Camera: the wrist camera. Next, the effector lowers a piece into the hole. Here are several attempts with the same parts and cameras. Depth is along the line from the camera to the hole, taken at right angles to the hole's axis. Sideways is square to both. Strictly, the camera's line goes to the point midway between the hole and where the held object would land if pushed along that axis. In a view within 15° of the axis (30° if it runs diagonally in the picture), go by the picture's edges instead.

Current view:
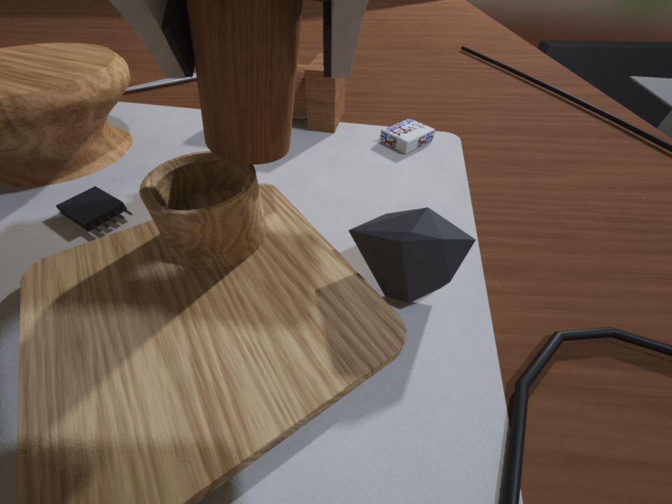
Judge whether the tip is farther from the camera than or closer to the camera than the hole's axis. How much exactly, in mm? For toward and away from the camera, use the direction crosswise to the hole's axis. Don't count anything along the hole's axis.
farther, 9.5 mm

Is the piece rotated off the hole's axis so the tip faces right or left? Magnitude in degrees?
left, 9 degrees
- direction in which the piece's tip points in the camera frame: [-0.17, 0.66, 0.73]

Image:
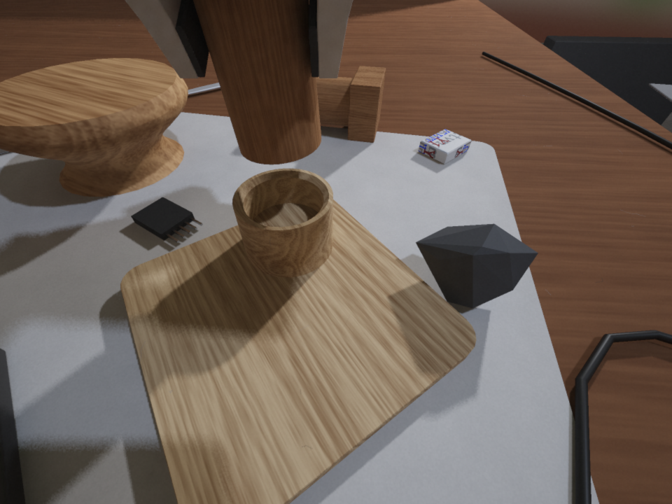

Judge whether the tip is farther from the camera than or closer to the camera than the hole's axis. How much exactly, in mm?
farther, 11.1 mm

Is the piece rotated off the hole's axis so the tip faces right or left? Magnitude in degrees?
right, 4 degrees
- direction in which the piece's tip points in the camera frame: [0.07, 0.66, 0.74]

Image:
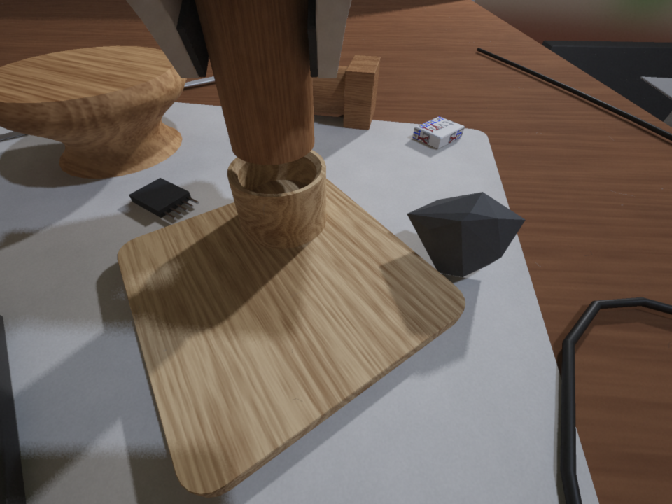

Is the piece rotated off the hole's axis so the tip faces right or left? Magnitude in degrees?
0 degrees
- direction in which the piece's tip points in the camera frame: [0.00, 0.68, 0.73]

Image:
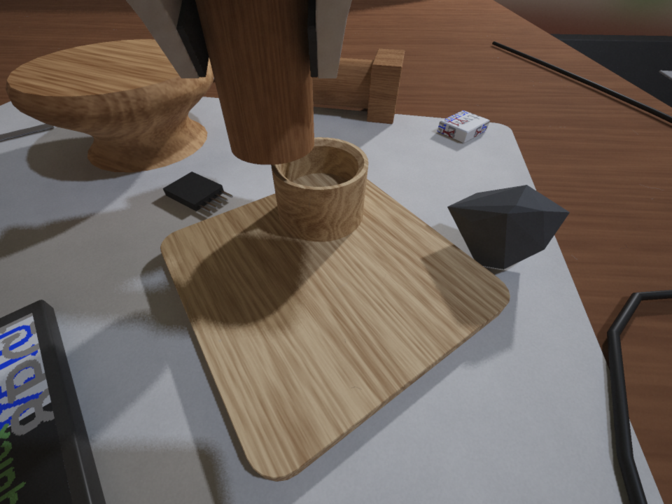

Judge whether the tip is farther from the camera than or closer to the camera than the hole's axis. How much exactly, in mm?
closer, 1.5 mm

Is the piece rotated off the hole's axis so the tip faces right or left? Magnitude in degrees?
0 degrees
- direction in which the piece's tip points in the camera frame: [0.00, 0.70, 0.71]

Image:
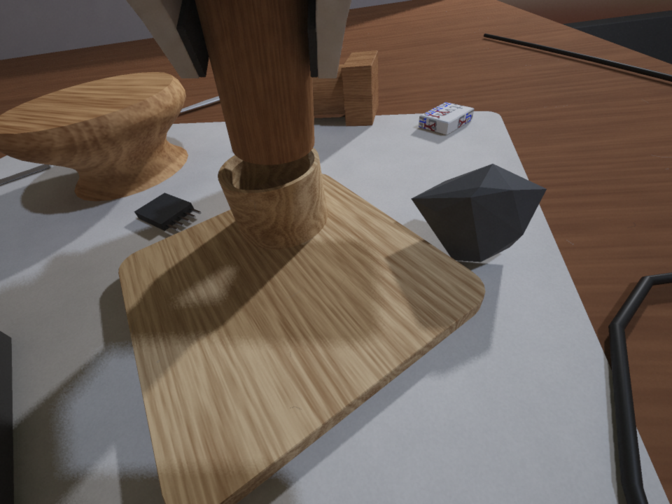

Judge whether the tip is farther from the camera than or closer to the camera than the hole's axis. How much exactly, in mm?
farther, 2.3 mm

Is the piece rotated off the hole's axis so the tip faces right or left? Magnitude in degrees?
left, 6 degrees
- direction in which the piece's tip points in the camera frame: [0.00, 0.68, 0.73]

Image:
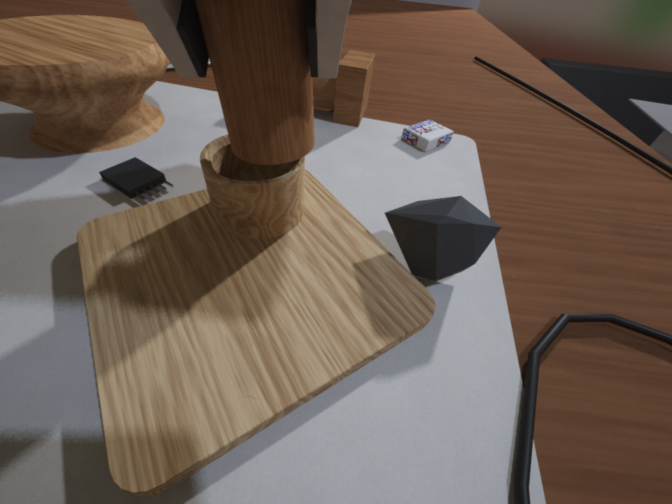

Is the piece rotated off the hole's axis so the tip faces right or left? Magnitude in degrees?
right, 4 degrees
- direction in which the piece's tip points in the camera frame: [0.00, 0.68, 0.73]

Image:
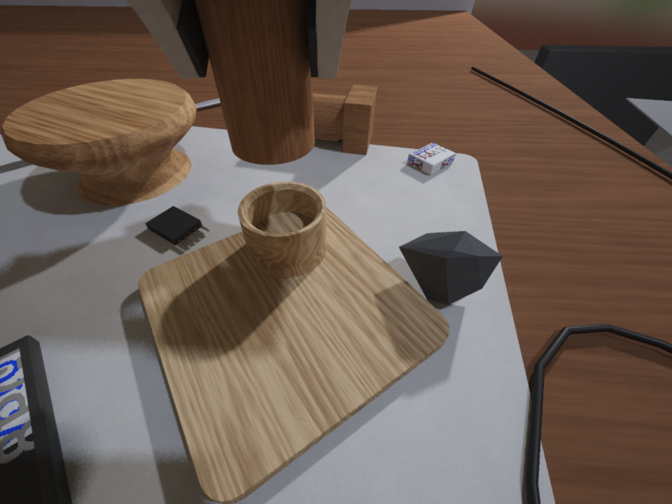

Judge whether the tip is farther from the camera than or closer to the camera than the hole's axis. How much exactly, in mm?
0.0 mm

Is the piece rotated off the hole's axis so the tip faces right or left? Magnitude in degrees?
0 degrees
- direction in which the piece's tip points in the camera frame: [0.00, 0.68, 0.73]

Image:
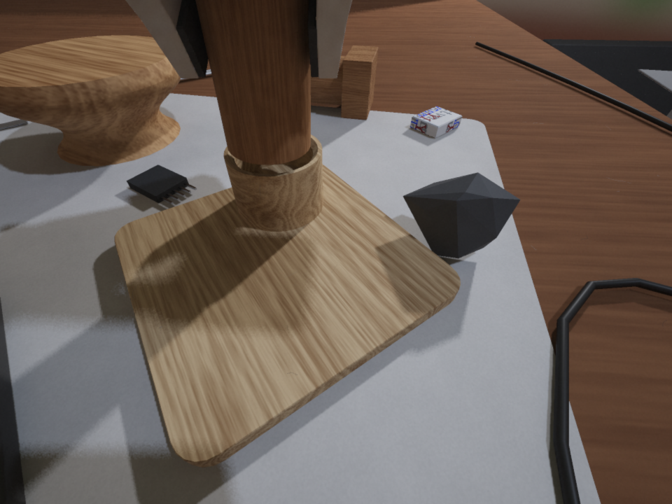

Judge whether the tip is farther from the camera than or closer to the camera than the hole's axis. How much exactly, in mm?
closer, 5.4 mm

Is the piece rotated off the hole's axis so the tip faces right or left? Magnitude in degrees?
left, 2 degrees
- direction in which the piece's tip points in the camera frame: [-0.04, 0.68, 0.73]
